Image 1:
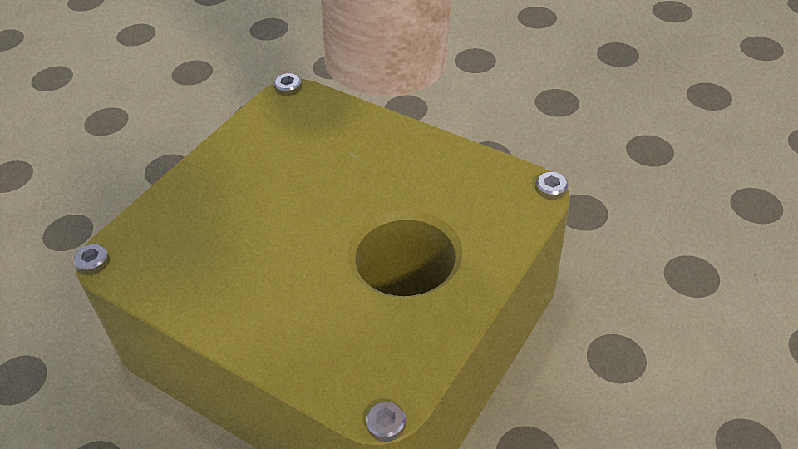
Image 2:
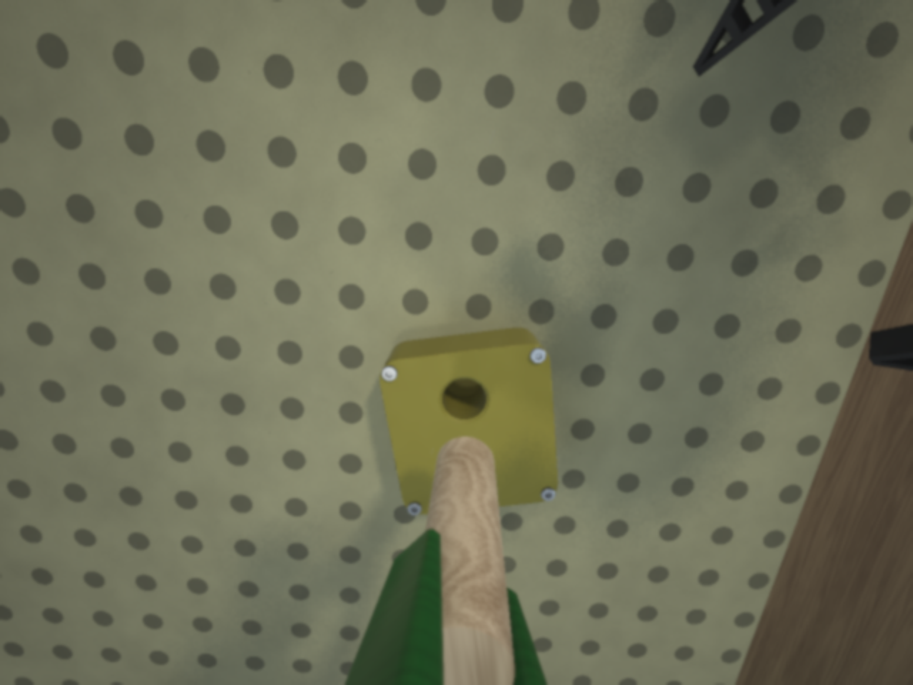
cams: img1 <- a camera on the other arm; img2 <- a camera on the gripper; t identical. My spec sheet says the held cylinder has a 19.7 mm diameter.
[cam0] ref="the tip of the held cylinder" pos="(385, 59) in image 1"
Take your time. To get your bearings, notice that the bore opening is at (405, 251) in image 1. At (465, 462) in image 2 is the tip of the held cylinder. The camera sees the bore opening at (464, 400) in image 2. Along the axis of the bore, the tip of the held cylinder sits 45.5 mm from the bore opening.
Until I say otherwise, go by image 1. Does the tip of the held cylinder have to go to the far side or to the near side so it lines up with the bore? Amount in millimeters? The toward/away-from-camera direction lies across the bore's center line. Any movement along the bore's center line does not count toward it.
Near side, 2.0 mm
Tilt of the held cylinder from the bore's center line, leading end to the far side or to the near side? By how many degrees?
Near side, 0.5 degrees
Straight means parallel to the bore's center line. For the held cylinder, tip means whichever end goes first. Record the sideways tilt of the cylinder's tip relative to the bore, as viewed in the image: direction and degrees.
Left, 2.9°
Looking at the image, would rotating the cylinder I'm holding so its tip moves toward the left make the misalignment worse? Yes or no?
Yes
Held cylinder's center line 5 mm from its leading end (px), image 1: (385, 32)
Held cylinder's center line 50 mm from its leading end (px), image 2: (461, 586)
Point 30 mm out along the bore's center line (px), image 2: (465, 434)
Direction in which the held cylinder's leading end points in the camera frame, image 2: [0.04, -0.25, 0.97]
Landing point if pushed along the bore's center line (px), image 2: (463, 405)
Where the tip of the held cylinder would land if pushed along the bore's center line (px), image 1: (397, 245)
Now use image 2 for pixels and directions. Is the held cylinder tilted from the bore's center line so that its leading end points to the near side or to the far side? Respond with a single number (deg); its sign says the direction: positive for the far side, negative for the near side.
2.0
